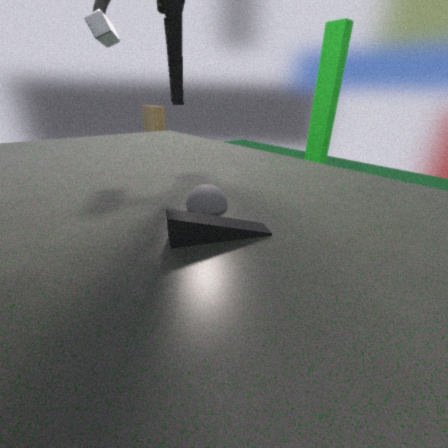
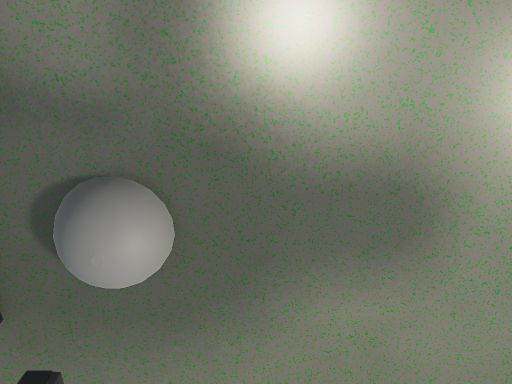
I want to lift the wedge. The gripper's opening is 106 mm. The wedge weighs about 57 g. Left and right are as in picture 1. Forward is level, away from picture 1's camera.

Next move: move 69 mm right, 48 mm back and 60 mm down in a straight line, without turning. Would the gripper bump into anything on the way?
No.
